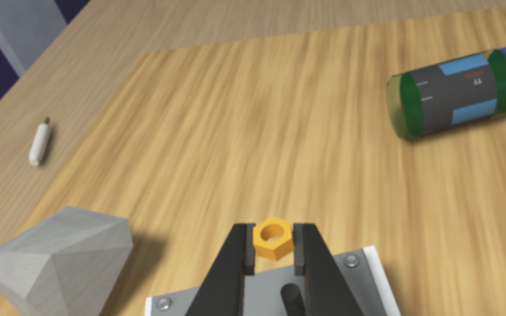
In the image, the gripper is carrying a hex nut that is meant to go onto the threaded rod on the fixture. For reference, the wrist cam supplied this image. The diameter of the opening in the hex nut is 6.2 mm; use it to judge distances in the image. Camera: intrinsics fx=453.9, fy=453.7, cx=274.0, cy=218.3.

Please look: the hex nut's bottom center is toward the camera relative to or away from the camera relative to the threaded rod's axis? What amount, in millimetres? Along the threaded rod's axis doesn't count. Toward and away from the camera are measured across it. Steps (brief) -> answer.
Bottom at (275, 245), threaded rod at (289, 290)
Gap along the axis ≈ 19.8 mm
Pushed straight on, it lands at (289, 289)
Its miss has a component of 1.8 px away from the camera
Scale that way ≈ 2.83 px/mm
Offset = 1.8 / 2.83 = 0.6 mm
Final answer: Away, 0.6 mm
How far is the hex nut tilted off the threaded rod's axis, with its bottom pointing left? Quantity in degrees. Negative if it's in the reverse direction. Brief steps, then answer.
Bottom at (275, 245)
10 mm back along its center line: (268, 219)
If it were straight, that would be at (267, 219)
The difference has a component of 0.3 px right
At about 4.1 px/mm, that's 0.3 / 4.1 = 0.1 mm
Its top leans asin(0.1 / 10) = 1° that way, so its bottom points left
Final answer: 1
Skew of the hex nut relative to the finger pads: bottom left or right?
Right
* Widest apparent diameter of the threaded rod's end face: 20 px
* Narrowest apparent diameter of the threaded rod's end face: 16 px
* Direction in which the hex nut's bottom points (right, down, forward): [0.19, 0.68, 0.71]
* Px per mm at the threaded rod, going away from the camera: 2.8
